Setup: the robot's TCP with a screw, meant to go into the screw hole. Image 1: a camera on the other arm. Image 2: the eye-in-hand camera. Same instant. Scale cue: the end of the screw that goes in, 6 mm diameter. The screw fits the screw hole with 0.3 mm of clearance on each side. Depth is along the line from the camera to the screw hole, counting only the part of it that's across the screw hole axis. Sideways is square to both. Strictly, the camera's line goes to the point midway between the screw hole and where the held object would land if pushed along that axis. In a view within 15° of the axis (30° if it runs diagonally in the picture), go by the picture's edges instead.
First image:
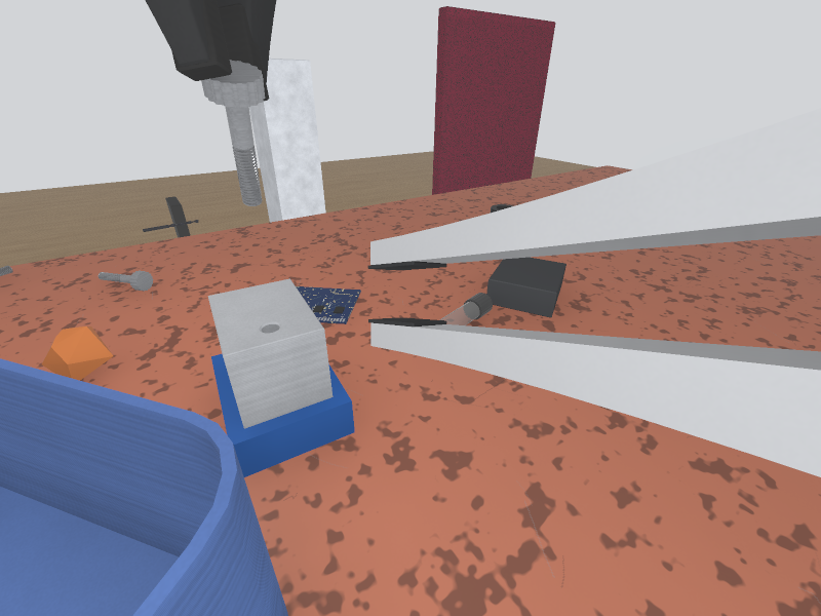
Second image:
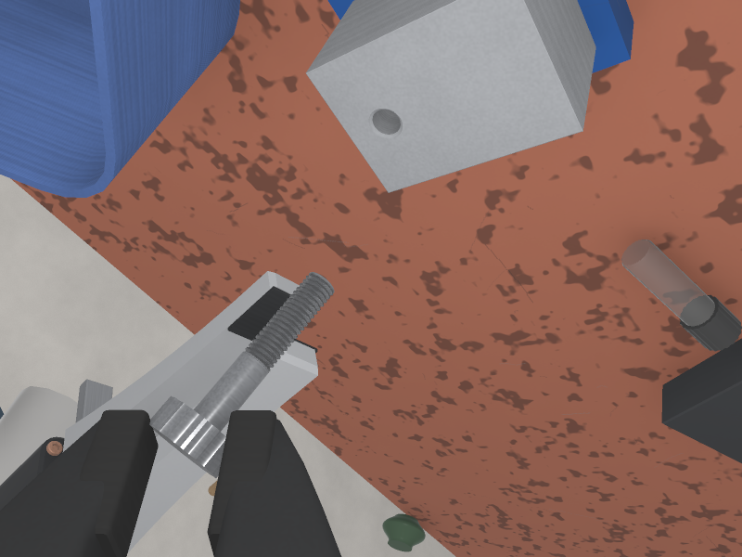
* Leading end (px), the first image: (252, 201)
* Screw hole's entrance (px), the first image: (270, 327)
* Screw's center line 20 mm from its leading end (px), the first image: (242, 141)
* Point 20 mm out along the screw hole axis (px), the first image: (260, 279)
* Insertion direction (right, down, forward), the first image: [-0.01, 0.86, 0.50]
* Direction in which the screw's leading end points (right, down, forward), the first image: [-0.18, 0.63, 0.75]
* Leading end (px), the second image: (322, 282)
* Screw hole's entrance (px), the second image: (385, 123)
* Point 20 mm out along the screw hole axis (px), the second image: (359, 179)
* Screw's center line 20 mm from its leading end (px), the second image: (252, 366)
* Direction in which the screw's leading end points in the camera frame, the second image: [0.57, -0.73, 0.38]
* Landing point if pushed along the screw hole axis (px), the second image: (390, 132)
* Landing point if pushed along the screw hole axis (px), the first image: (277, 325)

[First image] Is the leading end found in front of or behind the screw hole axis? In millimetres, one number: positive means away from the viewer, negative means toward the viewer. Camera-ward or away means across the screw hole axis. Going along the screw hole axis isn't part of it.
0

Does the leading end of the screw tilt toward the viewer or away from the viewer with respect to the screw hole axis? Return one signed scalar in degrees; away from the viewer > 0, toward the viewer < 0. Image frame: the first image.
22

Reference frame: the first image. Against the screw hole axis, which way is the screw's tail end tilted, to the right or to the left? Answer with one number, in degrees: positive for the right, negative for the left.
1

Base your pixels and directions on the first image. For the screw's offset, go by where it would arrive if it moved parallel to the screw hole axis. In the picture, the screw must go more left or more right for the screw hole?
More left

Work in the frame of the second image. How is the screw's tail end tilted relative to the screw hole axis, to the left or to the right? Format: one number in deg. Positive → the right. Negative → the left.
-14

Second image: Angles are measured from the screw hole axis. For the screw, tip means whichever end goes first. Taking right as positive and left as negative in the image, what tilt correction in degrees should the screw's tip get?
-14°
